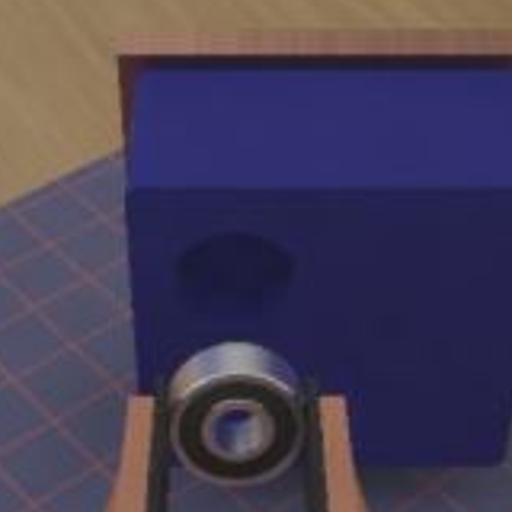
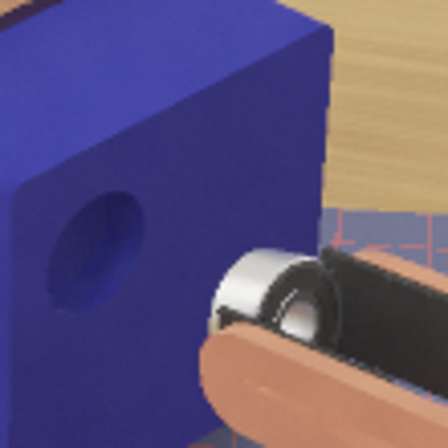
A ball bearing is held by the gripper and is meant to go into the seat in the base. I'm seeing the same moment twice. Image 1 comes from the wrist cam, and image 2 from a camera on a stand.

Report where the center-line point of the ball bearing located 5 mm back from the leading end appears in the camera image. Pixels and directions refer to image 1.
(237, 422)
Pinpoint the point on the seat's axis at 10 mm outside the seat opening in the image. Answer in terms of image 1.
(235, 325)
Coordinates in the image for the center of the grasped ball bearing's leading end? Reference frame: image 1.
(235, 401)
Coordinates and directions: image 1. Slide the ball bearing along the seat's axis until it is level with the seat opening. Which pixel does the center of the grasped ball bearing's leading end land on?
(235, 258)
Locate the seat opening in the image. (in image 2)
(95, 254)
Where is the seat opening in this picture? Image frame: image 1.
(235, 280)
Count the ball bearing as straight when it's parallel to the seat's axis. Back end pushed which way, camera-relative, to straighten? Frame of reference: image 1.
Away from the camera.
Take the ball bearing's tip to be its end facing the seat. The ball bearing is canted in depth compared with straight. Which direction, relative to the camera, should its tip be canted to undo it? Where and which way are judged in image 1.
Toward the camera
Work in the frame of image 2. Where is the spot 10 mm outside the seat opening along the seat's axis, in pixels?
(148, 283)
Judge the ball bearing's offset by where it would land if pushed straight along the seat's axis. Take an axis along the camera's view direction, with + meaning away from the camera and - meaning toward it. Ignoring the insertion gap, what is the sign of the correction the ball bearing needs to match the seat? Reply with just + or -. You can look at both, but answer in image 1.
+
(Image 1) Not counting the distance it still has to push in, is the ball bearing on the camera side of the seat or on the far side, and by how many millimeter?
On the camera side, 4.7 mm.
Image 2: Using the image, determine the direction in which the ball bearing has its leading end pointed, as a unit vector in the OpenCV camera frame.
[-0.60, -0.20, 0.77]
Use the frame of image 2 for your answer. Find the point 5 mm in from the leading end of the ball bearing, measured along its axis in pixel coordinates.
(286, 323)
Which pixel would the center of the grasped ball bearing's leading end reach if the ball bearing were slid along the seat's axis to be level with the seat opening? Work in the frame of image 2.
(96, 226)
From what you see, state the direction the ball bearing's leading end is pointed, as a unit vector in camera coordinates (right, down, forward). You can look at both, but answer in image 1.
[-0.04, -0.48, 0.88]
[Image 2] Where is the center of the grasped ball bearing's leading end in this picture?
(256, 315)
